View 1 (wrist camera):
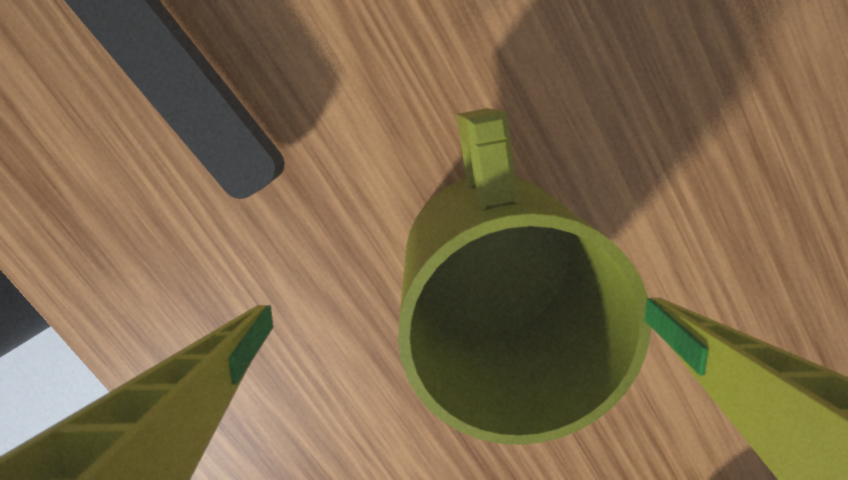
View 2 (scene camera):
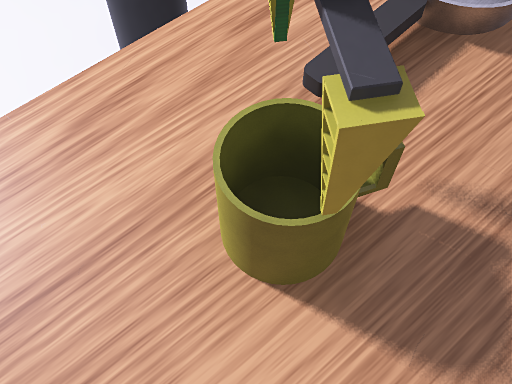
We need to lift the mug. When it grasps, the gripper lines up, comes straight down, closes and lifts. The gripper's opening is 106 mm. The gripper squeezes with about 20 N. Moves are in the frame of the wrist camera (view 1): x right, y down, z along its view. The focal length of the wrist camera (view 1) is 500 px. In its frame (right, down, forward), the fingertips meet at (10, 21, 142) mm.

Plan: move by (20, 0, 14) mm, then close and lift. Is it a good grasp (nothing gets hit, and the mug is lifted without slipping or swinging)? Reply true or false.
true

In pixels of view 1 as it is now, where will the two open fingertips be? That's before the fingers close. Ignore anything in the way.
(350, 308) and (688, 302)

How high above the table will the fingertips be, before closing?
69 mm

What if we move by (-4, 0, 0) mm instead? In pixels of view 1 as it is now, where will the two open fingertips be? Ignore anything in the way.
(258, 316) and (629, 309)

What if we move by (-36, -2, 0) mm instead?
(144, 310) and (517, 303)

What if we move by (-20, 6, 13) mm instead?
(221, 329) and (563, 322)

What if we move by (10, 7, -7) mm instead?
(302, 345) and (692, 338)

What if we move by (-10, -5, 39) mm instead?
(277, 284) and (568, 279)

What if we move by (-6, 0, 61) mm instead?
(302, 293) and (563, 288)

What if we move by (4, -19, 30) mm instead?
(309, 248) and (617, 243)

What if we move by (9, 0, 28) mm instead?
(322, 303) and (634, 297)
